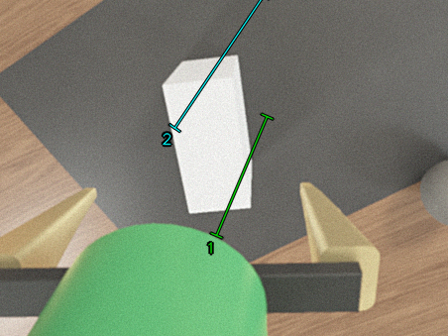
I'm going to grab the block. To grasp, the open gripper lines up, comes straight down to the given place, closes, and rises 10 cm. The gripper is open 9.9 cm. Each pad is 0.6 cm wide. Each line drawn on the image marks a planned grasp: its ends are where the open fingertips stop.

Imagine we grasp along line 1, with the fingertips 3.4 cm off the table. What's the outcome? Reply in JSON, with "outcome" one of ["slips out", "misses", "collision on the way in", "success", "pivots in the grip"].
{"outcome": "slips out"}
